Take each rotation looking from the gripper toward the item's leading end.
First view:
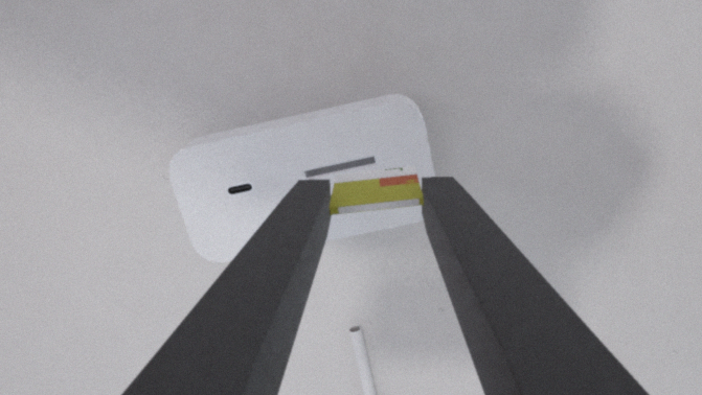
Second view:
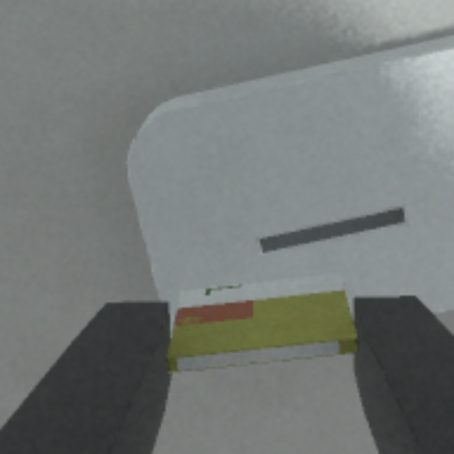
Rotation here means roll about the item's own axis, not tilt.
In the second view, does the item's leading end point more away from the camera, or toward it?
away

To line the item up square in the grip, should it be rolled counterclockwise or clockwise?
clockwise

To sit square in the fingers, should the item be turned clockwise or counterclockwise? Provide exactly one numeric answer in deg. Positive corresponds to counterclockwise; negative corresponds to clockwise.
-5
